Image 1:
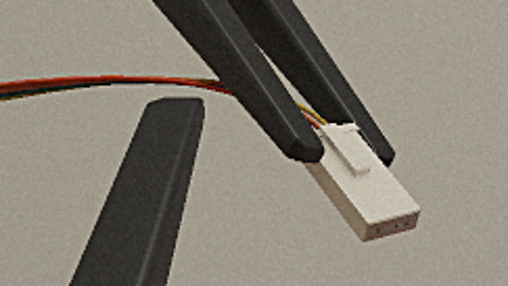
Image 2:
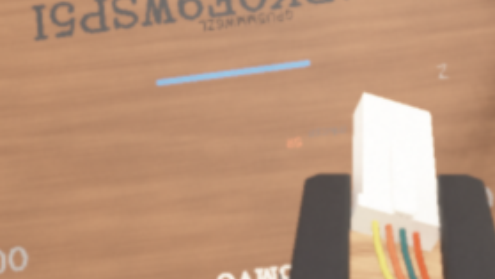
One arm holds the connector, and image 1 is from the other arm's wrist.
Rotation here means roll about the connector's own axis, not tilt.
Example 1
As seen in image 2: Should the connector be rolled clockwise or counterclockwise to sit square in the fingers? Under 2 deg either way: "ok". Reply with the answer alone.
Counterclockwise
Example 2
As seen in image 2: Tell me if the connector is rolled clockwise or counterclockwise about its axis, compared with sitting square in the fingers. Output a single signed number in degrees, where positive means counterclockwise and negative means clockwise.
-20.3
